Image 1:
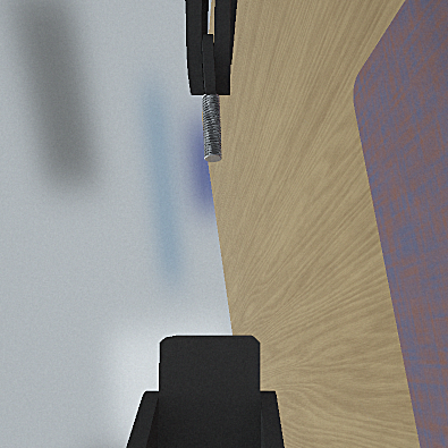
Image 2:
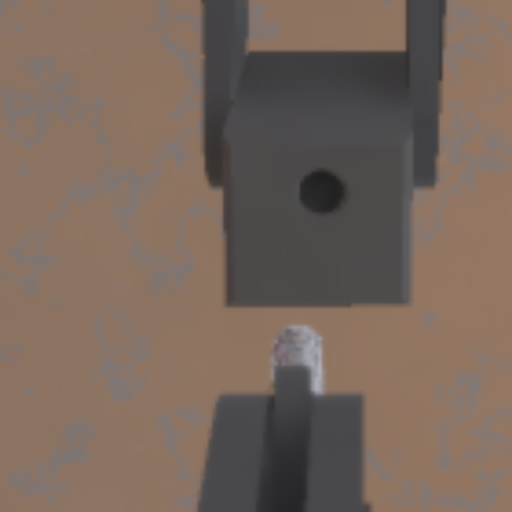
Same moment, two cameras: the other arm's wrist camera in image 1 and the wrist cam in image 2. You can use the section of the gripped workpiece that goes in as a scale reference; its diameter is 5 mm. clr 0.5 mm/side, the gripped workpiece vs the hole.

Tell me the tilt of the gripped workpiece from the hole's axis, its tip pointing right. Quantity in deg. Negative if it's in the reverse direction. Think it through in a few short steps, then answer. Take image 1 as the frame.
Tip at [213, 158]
30 mm back along its center line: [209, 59]
If it were straight, that would be at [213, 56]
The difference has a component of 4.1 px left
At about 3.54 px/mm, that's 4.1 / 3.54 = 1.2 mm
Its tail end leans asin(1.2 / 30) = 2° that way, so its tip points right
So: +2

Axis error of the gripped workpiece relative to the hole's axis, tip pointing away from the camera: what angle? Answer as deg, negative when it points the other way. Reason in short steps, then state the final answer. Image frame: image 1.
If it were straight, the gripped workpiece would be seen about 111° from end-on
It's seen about 114° from end-on
Its tail end leans 114 - 111 = 3° away from the camera, so its tip points toward the camera
So: -3

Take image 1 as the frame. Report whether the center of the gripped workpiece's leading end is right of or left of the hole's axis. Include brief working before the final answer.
Tip at [213, 158], hole at [209, 336]
Gap along the axis ≈ 48.3 mm
Pushed straight in, it lands at [212, 336]
Its miss has a component of 2.6 px right
Scale that way ≈ 3.8 px/mm
Offset = 2.6 / 3.8 = 0.7 mm
So: right

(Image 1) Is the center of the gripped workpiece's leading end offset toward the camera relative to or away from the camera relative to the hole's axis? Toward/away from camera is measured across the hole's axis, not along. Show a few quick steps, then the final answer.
Image 1: tip at [213, 158], hole at [209, 336]
Image 2: tip at [297, 346], hole at [321, 193]
Let g be the gap along the axis, d the offset away from image 1's camera, and s the offset to the right in image 1
s ≈ 0.7 mm
In image 1 it looks 48.2 mm out along the axis: 1.0 g + 0.03 d = 48.2
In image 2 it looks 15.0 mm out along the axis: 0.34 g + 0.93 d + 0.14 s = 15.0
Solving: g = 48.2 mm, d = -1.6 mm
So: toward
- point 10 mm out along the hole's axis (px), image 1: [209, 298]
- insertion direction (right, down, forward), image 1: [0.00, 0.99, -0.12]
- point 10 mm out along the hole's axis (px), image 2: [318, 221]
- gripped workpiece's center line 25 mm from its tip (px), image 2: [294, 495]
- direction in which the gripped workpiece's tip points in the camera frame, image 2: [-0.06, -0.26, 0.96]
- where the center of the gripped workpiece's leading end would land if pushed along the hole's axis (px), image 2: [315, 181]
